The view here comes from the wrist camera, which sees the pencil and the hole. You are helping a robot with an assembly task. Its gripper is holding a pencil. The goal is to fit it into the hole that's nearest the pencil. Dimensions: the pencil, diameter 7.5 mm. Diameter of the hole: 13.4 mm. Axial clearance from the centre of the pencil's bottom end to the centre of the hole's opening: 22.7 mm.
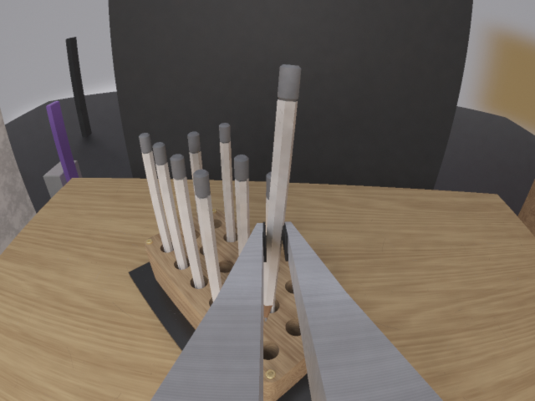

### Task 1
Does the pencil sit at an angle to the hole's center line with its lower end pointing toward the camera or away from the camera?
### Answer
toward

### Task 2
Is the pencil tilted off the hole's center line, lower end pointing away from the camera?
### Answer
no

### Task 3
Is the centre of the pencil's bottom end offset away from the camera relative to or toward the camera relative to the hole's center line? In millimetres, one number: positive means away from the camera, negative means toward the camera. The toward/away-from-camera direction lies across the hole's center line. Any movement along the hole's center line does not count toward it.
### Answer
7

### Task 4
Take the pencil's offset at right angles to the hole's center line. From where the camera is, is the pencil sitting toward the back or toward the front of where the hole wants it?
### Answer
back

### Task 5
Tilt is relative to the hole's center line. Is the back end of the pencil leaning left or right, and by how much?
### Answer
Right, 3°
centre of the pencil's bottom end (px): (265, 321)
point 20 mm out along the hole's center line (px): (268, 333)
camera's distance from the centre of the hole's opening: 18.0 cm
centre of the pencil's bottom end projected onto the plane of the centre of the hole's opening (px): (265, 340)
